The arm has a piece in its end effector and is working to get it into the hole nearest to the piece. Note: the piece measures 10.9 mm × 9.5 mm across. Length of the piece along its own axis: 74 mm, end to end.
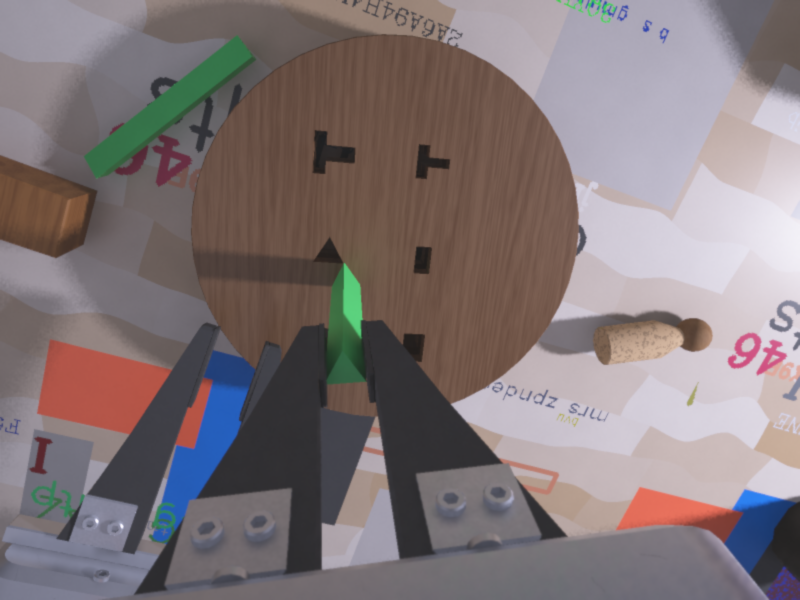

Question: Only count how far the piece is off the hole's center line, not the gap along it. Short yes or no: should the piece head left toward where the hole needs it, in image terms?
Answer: Yes

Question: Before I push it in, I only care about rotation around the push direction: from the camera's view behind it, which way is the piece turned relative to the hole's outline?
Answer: Counterclockwise

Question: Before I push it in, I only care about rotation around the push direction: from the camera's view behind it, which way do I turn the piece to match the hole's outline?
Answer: Clockwise

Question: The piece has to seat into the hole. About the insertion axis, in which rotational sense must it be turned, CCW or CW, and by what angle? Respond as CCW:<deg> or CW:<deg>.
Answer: CW:8

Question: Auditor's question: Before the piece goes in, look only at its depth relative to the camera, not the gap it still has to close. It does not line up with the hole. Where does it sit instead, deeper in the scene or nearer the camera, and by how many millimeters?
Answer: Deeper in the scene, 9.1 mm

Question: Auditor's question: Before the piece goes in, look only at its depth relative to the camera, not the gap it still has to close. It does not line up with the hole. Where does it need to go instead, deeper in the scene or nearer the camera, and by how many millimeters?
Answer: Nearer the camera, 9.1 mm

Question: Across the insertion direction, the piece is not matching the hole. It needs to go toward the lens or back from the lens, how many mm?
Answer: Toward the lens, 9.1 mm.

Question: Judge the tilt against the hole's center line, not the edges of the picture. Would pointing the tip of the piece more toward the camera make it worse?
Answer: Yes

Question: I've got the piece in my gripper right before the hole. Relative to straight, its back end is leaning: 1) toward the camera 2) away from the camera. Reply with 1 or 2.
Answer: 2
